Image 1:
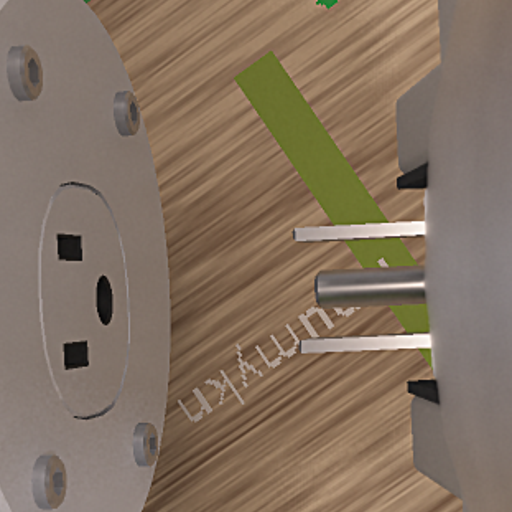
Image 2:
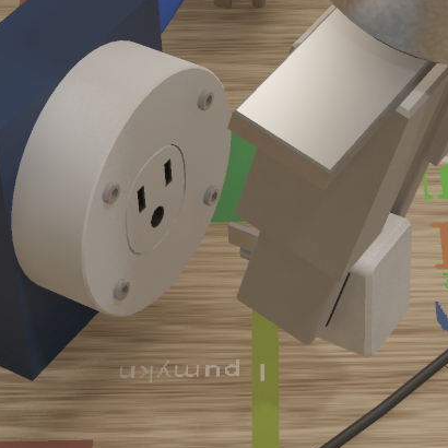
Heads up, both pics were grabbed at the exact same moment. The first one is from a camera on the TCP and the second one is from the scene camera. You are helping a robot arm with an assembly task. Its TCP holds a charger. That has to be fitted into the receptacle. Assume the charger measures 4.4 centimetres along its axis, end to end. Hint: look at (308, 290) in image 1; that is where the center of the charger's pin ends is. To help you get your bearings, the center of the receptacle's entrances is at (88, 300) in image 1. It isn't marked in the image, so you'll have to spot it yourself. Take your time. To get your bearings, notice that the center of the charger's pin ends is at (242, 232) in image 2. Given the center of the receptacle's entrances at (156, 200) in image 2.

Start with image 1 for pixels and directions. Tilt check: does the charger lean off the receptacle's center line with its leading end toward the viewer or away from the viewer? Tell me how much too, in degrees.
0.0°

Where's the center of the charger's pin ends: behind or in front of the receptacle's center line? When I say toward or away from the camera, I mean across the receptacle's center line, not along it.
in front

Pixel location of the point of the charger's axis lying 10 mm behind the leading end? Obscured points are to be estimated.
(391, 286)

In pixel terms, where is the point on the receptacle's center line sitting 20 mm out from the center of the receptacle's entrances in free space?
(248, 292)

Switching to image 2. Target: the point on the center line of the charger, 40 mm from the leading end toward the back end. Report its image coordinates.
(376, 284)

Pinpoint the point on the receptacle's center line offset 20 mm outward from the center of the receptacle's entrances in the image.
(218, 225)

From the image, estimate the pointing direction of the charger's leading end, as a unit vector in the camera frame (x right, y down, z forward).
[-0.85, -0.34, 0.41]

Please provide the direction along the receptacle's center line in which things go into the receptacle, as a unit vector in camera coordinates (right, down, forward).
[-0.85, -0.34, 0.41]

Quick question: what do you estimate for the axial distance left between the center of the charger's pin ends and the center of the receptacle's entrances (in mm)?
28 mm

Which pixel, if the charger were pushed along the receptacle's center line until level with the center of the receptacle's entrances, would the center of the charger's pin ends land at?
(155, 197)

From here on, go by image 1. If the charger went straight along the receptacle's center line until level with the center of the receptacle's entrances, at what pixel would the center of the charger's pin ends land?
(85, 301)
